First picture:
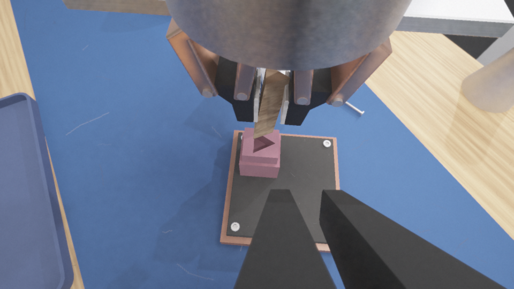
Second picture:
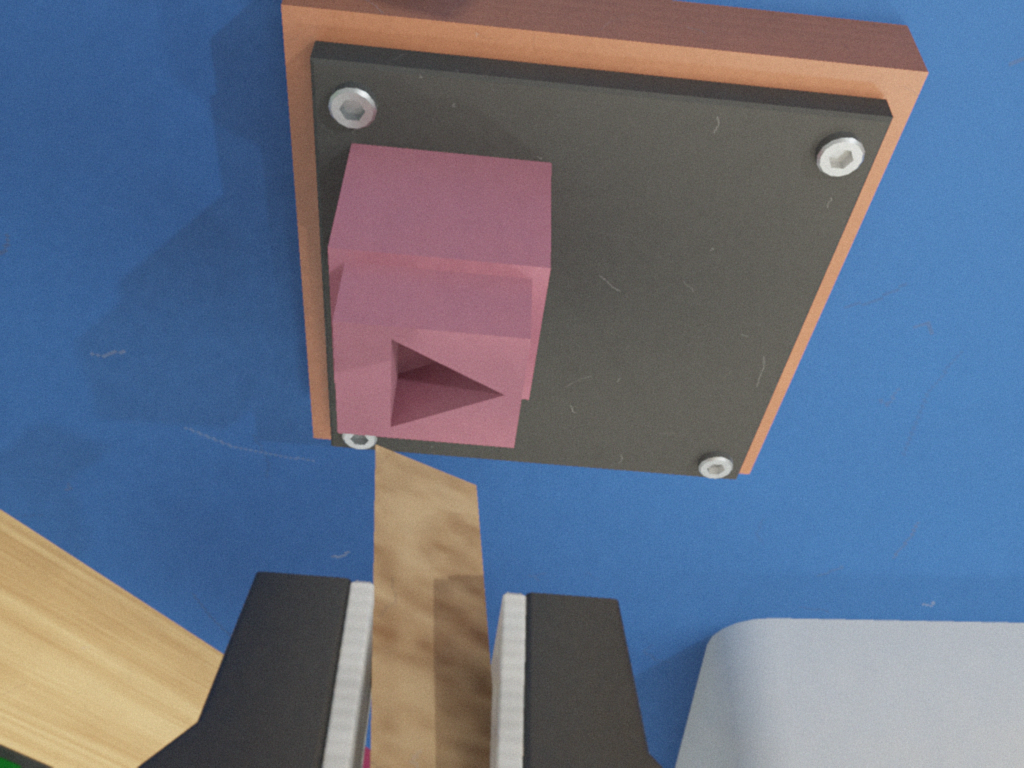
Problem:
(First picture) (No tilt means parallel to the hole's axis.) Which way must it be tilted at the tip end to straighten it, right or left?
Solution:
right

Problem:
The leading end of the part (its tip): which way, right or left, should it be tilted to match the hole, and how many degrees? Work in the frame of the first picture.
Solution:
Right, 6.1°

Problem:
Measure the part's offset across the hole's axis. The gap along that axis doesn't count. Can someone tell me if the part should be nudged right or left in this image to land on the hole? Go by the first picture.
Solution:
It should be nudged right.

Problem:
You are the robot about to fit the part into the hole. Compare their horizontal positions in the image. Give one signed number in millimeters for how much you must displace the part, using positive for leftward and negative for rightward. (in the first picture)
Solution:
-1.0 mm

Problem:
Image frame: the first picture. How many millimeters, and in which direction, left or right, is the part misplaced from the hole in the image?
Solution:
1.0 mm, left

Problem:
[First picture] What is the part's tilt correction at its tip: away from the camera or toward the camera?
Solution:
The tip needs 5.8° away from the camera.

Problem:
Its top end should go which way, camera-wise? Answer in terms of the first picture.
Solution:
Toward the camera.
